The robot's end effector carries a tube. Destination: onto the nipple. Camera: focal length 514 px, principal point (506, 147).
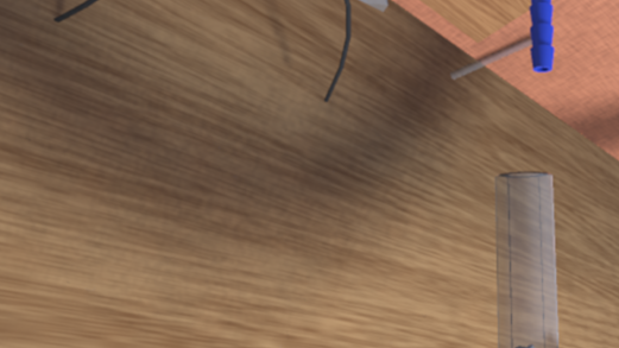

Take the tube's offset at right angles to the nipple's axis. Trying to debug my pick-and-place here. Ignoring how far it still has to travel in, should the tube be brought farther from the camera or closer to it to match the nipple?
Farther
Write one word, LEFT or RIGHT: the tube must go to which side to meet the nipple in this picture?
RIGHT
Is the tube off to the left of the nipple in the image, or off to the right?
It's off to the left.
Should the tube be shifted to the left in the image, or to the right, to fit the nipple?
It should be shifted to the right.
